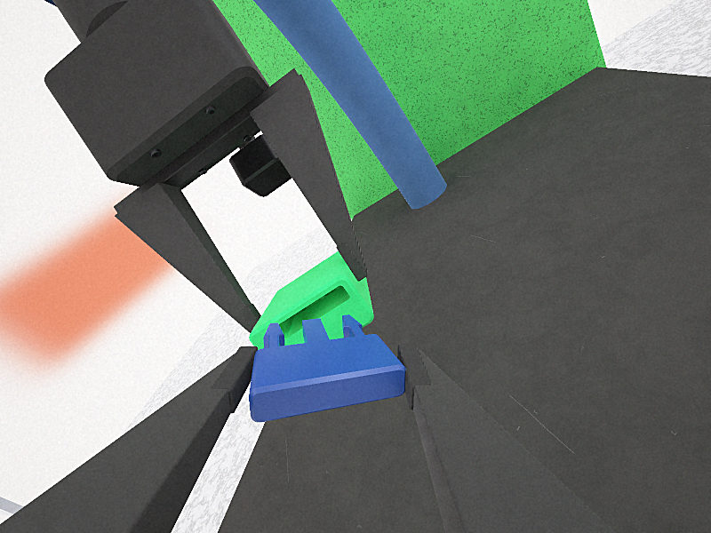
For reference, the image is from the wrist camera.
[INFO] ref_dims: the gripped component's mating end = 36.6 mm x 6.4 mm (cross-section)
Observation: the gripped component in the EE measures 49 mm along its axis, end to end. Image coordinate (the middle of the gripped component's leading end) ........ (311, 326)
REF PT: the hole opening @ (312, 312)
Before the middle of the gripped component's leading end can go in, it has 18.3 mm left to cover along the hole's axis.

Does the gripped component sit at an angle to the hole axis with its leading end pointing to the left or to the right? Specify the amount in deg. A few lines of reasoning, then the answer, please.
Leading end at (311, 326)
30 mm back along its center line: (322, 360)
If it were straight, that would be at (300, 370)
The difference has a component of 18.6 px to the right
At about 3.21 px/mm, that's 18.6 / 3.21 = 5.8 mm
Its rear end leans asin(5.8 / 30) = 11° that way, so its leading end points to the left
Answer: 11° left
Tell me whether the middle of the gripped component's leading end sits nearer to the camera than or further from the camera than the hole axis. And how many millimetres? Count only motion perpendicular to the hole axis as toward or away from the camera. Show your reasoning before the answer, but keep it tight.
Leading end at (311, 326), hole at (312, 312)
Gap along the axis ≈ 18.3 mm
Pushed straight in, it lands at (315, 308)
Its miss has a component of 5.0 px nearer to the camera
Scale that way ≈ 1.98 px/mm
Offset = 5.0 / 1.98 = 2.5 mm
Answer: 2.5 mm nearer
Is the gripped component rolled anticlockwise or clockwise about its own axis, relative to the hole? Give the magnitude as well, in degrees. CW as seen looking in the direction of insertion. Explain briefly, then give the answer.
Across its leading end, its midline runs from (269, 331) to (350, 321)
Matched to the hole, that would run from (278, 351) to (343, 301)
So it's rolled about 33° clockwise
Answer: 33° clockwise
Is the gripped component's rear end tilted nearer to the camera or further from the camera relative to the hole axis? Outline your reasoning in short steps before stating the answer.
Leading end at (311, 326)
30 mm back along its center line: (322, 360)
If it were straight, that would be at (300, 370)
The difference has a component of 13.1 px nearer to the camera
At about 2.81 px/mm, that's 13.1 / 2.81 = 4.7 mm
Its rear end leans asin(4.7 / 30) = 9° that way, so its leading end points further from the camera
Answer: nearer
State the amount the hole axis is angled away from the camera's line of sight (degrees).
25
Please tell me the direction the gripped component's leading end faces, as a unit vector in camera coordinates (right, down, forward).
[-0.25, -0.16, 0.95]
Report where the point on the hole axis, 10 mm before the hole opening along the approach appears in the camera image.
(309, 322)
